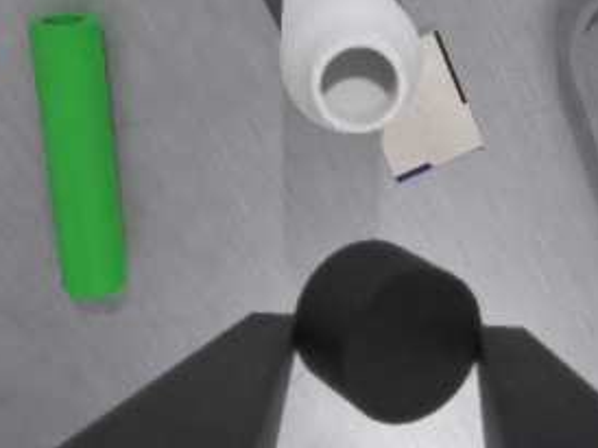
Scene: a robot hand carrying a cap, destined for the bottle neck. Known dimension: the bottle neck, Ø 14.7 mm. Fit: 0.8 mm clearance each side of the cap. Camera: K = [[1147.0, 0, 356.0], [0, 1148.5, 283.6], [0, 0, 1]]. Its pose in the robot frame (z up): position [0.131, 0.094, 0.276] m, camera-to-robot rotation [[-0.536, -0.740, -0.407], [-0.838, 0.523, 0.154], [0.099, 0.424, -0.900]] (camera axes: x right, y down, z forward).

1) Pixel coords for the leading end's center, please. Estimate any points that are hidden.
(360, 313)
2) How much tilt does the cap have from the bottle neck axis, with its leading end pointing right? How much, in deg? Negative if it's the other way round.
-27
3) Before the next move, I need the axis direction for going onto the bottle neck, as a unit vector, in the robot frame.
[-0.09, 0.01, -1.00]
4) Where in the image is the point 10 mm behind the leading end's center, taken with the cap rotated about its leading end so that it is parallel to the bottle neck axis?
(365, 343)
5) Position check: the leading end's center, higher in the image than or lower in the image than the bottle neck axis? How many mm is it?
Lower, 24.0 mm
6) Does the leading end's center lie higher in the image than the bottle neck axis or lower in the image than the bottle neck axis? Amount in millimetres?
Lower, 24.0 mm
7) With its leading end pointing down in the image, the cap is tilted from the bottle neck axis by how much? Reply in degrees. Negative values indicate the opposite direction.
-1
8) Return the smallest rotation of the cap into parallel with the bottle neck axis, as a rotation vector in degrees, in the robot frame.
[-23, 15, 2]
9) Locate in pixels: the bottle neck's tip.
(359, 86)
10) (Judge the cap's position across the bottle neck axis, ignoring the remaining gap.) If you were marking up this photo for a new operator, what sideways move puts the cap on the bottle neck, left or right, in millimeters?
Right, 1.7 mm
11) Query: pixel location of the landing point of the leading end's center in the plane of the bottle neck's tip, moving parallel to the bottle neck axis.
(348, 237)
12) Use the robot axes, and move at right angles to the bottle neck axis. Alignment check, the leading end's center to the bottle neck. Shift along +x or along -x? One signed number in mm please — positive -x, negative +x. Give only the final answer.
-19.1
